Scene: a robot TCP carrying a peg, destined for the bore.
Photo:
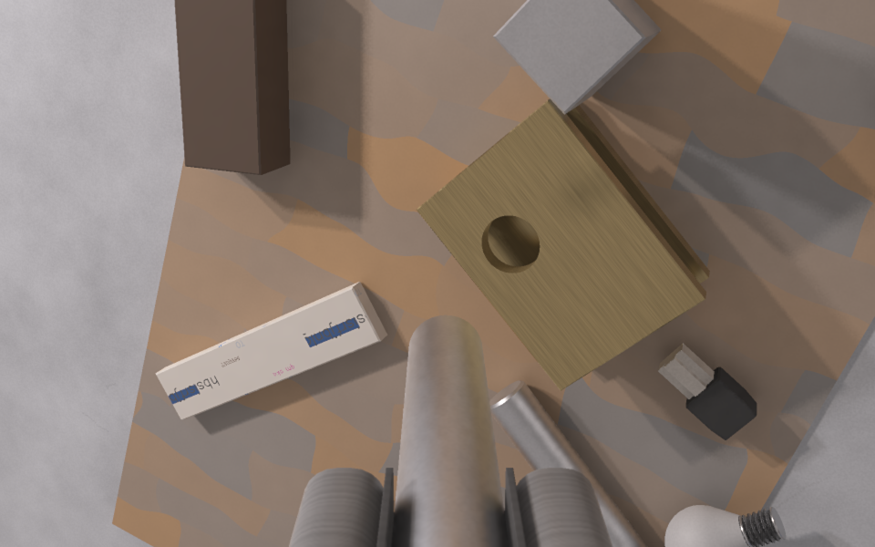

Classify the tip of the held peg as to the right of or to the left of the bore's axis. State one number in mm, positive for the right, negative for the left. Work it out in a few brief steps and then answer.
Tip at [445, 348], bore at [510, 244]
Gap along the axis ≈ 86.0 mm
Pushed straight in, it lands at [529, 249]
Its miss has a component of 19.7 px to the right
Scale that way ≈ 2.98 px/mm
Offset = 19.7 / 2.98 = 6.6 mm
Answer: +6.6

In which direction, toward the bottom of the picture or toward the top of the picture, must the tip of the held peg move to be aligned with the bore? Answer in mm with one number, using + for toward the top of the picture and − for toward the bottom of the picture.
+0.9

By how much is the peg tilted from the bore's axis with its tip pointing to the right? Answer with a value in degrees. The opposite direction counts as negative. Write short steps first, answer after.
Tip at [445, 348]
50 mm back along its center line: [447, 450]
If it were straight, that would be at [359, 449]
The difference has a component of 84.7 px to the right
At about 5.15 px/mm, that's 84.7 / 5.15 = 16.4 mm
Its rear end leans asin(16.4 / 50) = 19° that way, so its tip points to the left
Answer: -19

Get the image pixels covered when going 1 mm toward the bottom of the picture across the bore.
2.9

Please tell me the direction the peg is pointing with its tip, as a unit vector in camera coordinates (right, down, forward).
[0.00, -0.28, 0.96]

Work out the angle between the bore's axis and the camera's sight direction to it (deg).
22

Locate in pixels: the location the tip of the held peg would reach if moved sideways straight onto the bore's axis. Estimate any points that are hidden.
[419, 341]

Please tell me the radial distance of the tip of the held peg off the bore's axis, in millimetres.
6.7
